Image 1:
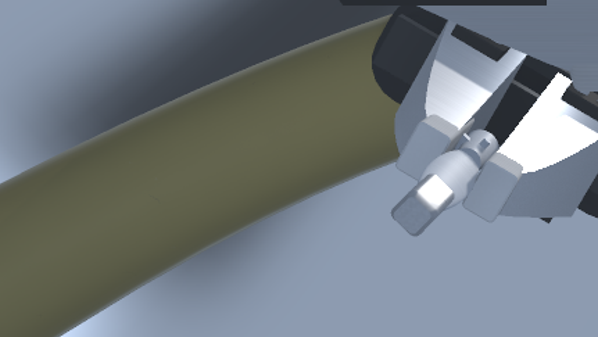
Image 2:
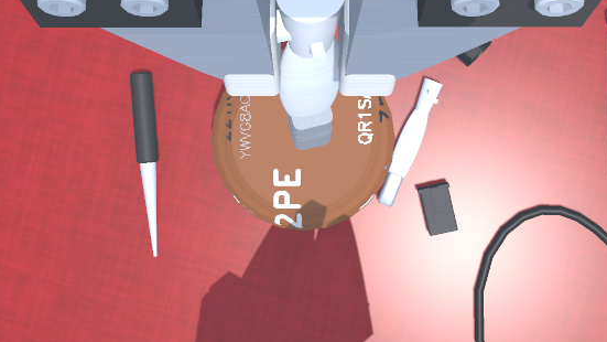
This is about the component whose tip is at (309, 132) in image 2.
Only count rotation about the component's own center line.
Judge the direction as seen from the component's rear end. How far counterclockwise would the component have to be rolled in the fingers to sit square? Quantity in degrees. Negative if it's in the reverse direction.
-14
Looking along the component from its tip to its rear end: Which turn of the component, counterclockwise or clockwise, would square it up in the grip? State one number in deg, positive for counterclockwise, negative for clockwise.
14
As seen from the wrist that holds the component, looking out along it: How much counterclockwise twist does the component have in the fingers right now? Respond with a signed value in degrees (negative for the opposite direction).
14
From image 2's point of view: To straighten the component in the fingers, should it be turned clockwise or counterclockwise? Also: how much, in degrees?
clockwise, 14°
